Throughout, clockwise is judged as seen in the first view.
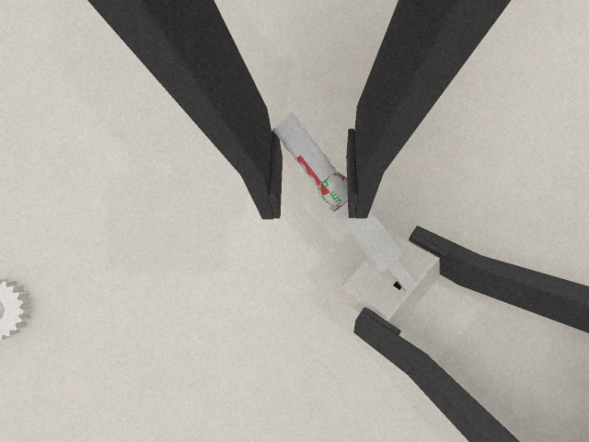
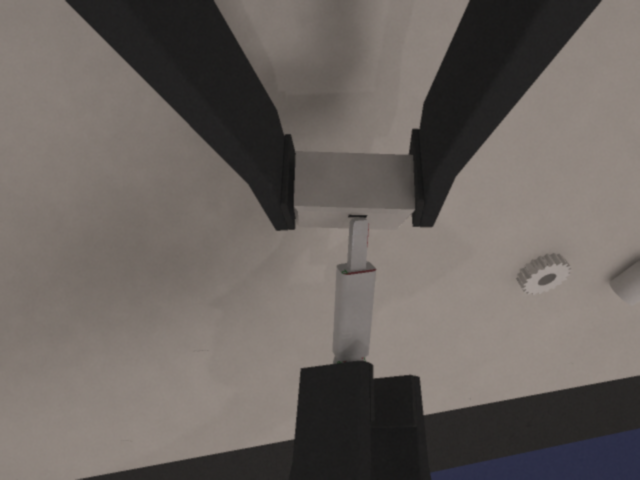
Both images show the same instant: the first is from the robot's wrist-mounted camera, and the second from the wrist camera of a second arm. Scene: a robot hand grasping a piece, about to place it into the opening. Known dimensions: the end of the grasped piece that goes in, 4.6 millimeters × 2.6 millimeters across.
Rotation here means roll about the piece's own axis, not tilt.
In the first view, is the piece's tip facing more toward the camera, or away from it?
Away

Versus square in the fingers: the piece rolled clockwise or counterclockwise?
Counterclockwise
